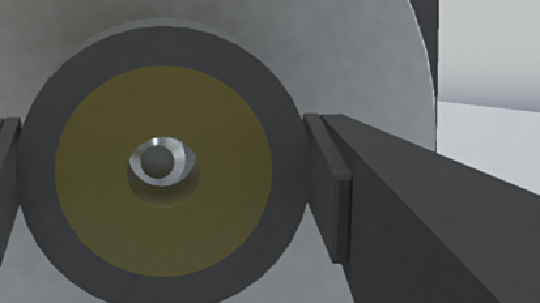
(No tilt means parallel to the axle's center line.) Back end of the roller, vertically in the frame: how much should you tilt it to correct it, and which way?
2.4°, up
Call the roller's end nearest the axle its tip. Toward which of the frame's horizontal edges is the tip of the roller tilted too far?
Toward the top edge
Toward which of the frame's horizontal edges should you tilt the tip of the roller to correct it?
Toward the bottom edge
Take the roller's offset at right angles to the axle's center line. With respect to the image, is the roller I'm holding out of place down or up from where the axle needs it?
up
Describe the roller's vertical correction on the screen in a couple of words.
Move it down
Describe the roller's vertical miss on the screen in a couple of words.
Too far up
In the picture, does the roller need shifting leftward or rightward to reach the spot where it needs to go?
It needs shifting leftward.
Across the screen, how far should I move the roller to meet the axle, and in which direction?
0.6 mm to the left
